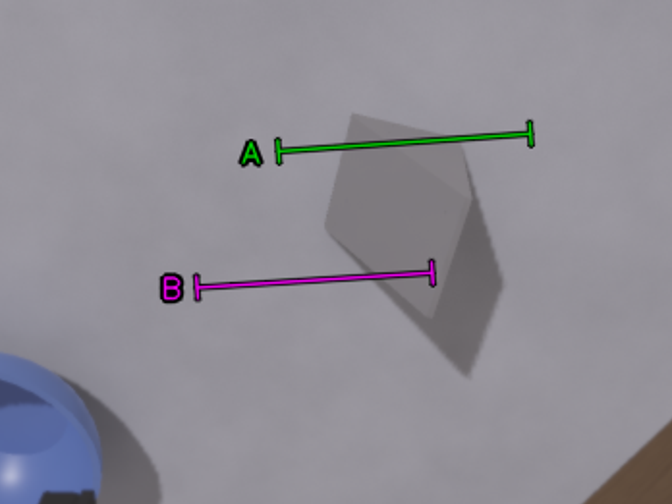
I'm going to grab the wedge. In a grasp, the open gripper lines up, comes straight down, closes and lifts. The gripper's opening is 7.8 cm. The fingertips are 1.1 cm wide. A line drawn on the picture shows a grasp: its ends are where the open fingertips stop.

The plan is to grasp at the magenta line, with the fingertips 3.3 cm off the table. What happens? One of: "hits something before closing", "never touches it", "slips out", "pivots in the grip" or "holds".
hits something before closing
